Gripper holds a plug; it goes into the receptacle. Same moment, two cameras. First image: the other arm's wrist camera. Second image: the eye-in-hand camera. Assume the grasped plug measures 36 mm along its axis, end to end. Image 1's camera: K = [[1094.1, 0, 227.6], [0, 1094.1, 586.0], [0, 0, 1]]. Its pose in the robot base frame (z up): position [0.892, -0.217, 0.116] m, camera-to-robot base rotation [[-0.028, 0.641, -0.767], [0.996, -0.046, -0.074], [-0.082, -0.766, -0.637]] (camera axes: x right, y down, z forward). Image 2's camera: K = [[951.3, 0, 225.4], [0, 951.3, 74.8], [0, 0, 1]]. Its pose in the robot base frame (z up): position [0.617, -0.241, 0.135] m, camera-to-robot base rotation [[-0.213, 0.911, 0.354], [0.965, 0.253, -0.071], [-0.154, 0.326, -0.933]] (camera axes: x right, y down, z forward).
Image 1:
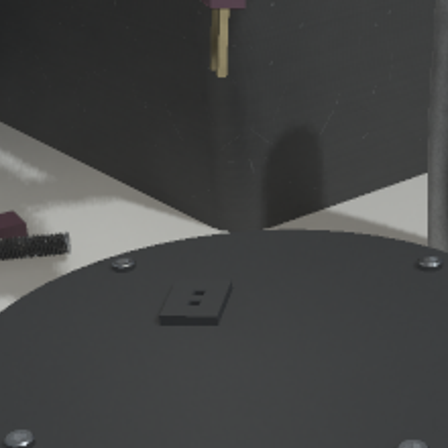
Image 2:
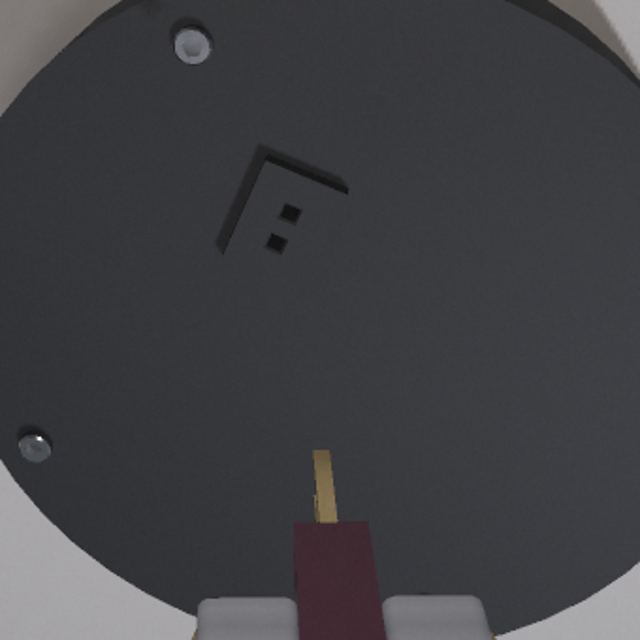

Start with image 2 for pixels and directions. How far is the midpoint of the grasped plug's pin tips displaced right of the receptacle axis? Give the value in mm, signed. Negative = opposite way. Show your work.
Tip at (321, 479), receptacle at (282, 229)
Gap along the axis ≈ 43.2 mm
Pushed straight in, it lands at (340, 251)
Its miss has a component of 60.5 px right
Scale that way ≈ 7.35 px/mm
Offset = 60.5 / 7.35 = 8.2 mm
So: +8.2

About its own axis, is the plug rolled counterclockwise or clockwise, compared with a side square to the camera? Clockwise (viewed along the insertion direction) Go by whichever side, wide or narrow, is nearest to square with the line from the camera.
Clockwise

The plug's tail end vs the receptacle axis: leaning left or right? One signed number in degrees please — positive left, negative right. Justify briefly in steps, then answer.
Tip at (321, 479)
10 mm back along its center line: (329, 563)
If it were straight, that would be at (314, 564)
The difference has a component of 15.1 px right
At about 12.01 px/mm, that's 15.1 / 12.01 = 1.3 mm
Its tail end leans asin(1.3 / 10) = 7° that way, so its tip points left
So: -7

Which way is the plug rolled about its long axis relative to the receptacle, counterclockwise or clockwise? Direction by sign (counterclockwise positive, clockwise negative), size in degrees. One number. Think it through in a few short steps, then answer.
Across its tip, its midline runs from (313, 479) to (329, 479)
Matched to the receptacle, that would run from (314, 476) to (329, 481)
So it's rolled about 23° counterclockwise
So: +23

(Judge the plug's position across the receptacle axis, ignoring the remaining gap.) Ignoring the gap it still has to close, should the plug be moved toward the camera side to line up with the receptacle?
Yes

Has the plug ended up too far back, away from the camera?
Yes
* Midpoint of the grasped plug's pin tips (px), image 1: (218, 72)
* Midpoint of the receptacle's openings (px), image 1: (196, 297)
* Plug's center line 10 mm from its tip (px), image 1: (220, 10)
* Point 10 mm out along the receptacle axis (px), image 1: (191, 250)
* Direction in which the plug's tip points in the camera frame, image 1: [-0.04, 0.80, 0.60]
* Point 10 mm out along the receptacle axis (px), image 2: (274, 266)
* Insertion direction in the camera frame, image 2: [0.15, -0.33, 0.93]
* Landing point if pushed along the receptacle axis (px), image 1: (236, 296)

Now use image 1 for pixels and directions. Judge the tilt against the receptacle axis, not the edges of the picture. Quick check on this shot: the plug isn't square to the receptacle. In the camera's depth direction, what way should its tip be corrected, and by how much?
Away from the camera, 3°

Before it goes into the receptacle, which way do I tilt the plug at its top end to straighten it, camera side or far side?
Camera side

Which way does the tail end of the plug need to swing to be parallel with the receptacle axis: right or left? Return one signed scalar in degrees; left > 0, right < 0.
+7

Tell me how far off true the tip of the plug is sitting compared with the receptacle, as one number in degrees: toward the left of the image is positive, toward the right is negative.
7°
